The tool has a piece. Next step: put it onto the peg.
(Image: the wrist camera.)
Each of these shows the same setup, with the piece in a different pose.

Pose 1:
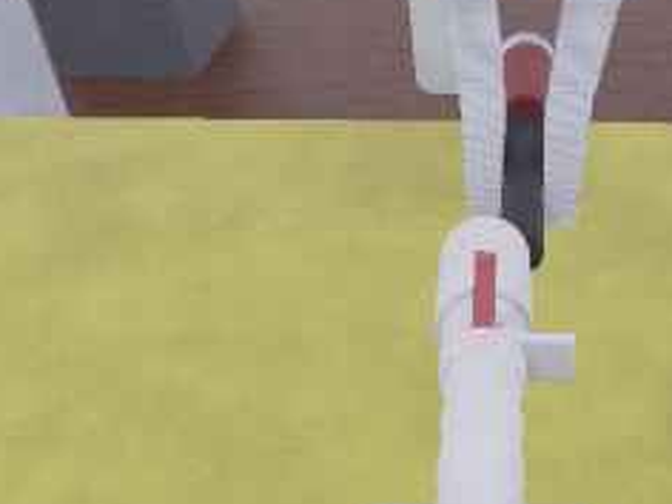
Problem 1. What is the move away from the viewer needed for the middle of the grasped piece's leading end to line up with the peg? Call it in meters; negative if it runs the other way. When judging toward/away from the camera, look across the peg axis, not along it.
+0.0005

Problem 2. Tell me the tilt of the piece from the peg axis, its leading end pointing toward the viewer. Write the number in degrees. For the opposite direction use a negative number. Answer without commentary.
-3

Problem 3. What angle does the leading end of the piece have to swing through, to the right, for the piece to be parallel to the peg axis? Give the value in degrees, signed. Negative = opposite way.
+2

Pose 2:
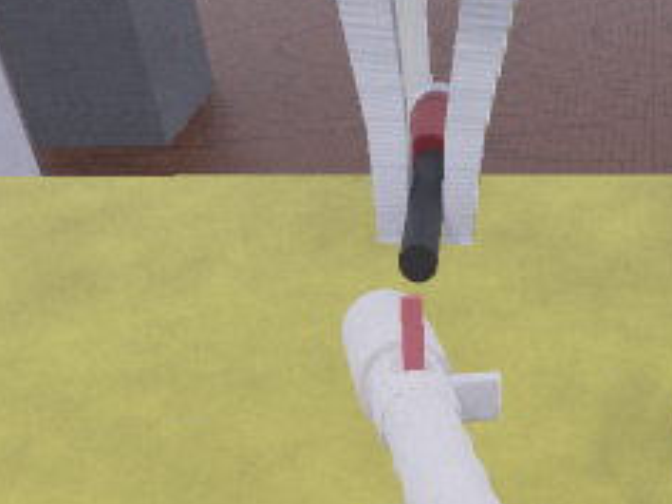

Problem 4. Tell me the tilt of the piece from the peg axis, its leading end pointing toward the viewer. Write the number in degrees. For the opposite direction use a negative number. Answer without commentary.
-11

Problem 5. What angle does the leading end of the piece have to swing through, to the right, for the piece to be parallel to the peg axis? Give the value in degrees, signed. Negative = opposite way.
+10

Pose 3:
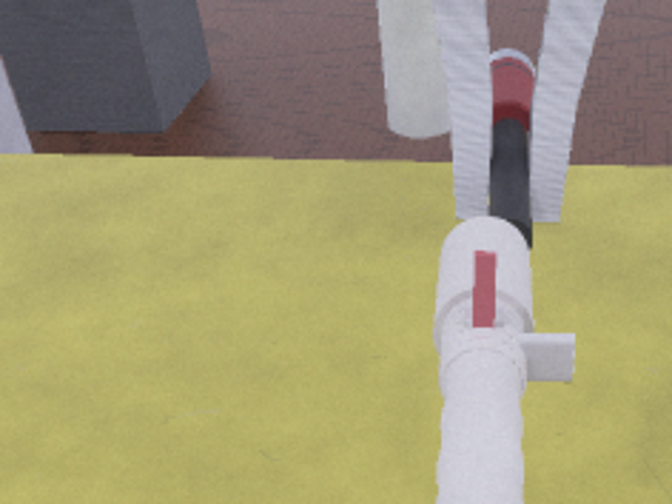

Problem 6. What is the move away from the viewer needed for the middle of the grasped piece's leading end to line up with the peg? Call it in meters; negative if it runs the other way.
+0.0004

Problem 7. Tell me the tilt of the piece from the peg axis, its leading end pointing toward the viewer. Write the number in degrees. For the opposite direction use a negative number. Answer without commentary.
0

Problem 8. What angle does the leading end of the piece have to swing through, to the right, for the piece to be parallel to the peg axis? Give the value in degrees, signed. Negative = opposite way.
0

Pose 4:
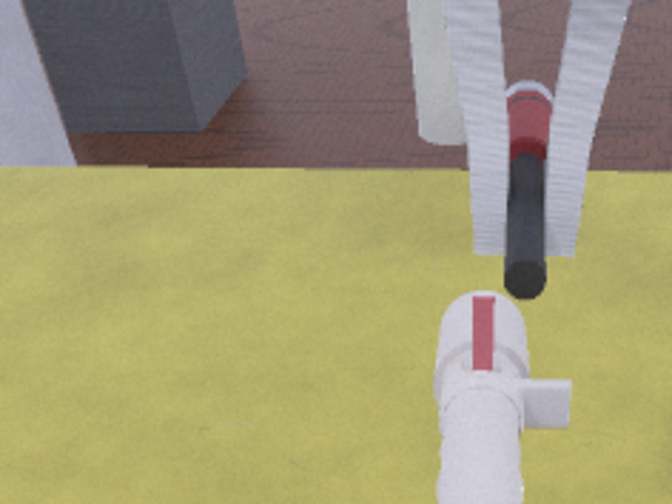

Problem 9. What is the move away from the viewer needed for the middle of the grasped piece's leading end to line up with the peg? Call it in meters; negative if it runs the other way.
-0.0040

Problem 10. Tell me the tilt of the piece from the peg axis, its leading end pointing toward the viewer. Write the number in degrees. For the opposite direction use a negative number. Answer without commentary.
-10

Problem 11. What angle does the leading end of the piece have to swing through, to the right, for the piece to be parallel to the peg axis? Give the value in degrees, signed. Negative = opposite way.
+1

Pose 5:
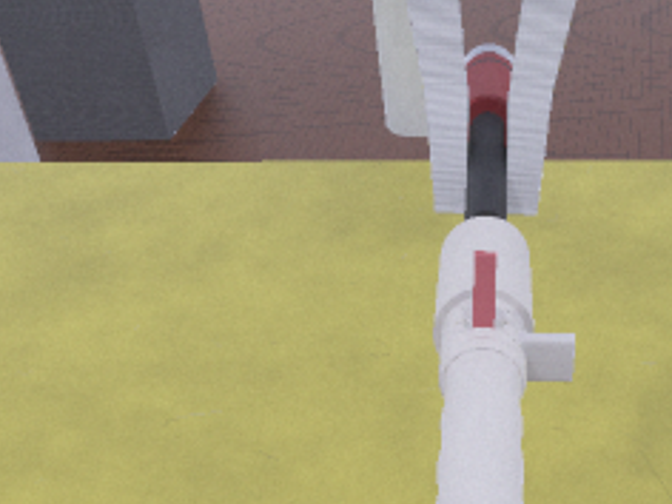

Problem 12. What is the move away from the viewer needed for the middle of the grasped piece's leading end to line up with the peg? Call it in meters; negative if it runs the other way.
0.0000

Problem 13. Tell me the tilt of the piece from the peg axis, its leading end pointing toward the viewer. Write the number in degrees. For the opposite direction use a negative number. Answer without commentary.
0

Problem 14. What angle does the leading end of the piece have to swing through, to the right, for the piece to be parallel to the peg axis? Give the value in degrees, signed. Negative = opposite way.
0

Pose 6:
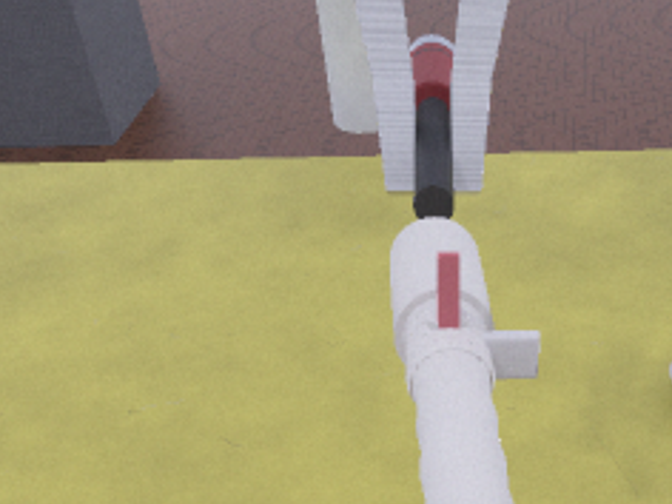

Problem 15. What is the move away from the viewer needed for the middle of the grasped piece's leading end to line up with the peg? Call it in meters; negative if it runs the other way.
+0.0017

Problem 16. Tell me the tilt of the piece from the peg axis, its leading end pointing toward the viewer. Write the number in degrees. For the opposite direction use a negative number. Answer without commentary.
0

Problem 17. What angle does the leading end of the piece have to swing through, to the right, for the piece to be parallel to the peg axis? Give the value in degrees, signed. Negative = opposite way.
+3

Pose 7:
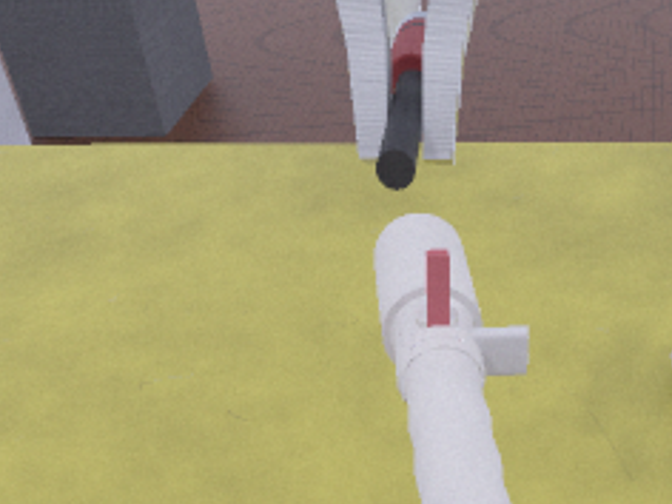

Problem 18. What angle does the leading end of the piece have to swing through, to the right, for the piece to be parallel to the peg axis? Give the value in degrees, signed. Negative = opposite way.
+8

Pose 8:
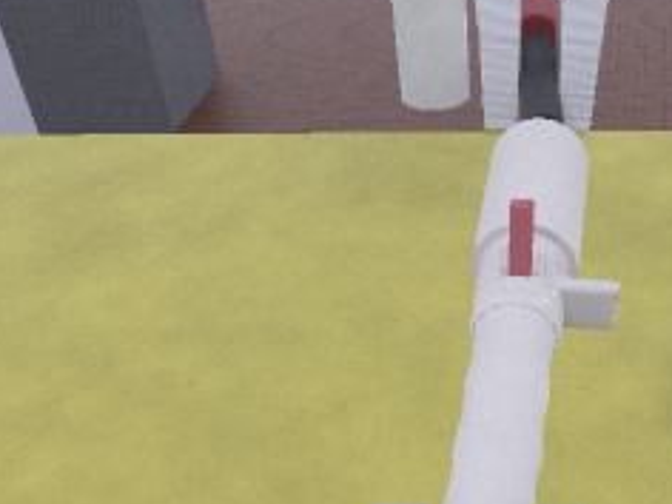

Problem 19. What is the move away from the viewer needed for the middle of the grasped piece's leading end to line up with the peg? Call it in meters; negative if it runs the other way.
+0.0028

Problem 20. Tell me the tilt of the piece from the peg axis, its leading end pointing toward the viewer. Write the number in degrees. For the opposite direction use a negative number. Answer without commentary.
+11

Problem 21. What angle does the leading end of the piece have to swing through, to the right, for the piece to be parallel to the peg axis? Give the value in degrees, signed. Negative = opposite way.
-8
